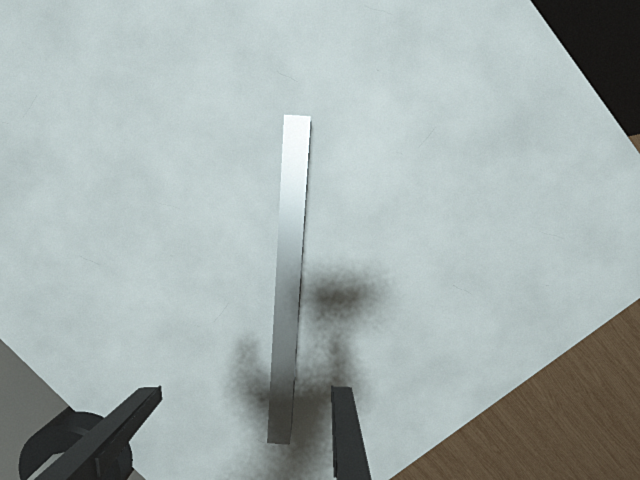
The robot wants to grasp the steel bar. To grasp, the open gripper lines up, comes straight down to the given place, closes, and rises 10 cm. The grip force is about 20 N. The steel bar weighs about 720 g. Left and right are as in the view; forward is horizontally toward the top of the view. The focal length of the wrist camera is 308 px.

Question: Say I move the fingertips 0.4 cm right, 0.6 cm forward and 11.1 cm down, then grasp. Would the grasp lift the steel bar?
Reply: No

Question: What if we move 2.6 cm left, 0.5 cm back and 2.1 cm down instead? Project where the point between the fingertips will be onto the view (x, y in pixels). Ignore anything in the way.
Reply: (200, 373)

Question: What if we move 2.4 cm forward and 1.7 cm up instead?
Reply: (230, 358)

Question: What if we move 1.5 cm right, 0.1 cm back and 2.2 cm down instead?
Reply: (291, 364)

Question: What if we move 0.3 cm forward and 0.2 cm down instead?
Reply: (247, 382)

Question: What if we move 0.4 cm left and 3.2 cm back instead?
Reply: (237, 466)

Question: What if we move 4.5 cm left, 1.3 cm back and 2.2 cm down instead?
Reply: (163, 387)

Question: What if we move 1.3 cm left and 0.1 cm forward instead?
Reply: (212, 389)

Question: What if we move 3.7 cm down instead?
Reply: (264, 347)
